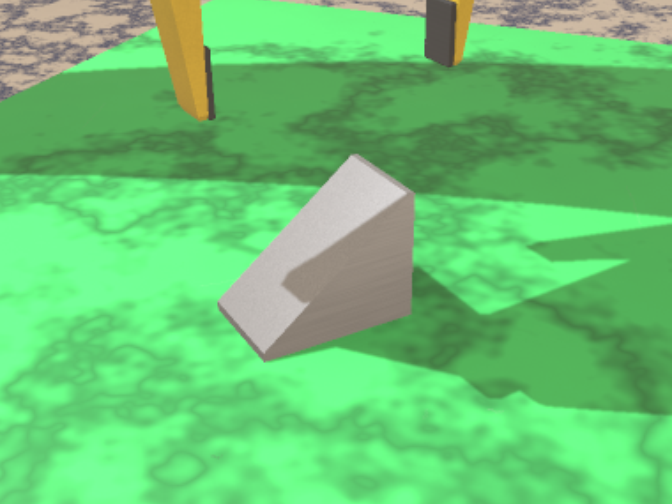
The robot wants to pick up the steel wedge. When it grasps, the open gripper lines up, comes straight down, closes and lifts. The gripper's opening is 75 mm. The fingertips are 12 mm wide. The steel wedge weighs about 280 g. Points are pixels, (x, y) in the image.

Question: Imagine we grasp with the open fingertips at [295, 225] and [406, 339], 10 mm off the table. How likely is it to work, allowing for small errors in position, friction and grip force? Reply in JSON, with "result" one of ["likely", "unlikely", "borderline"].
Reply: {"result": "likely"}
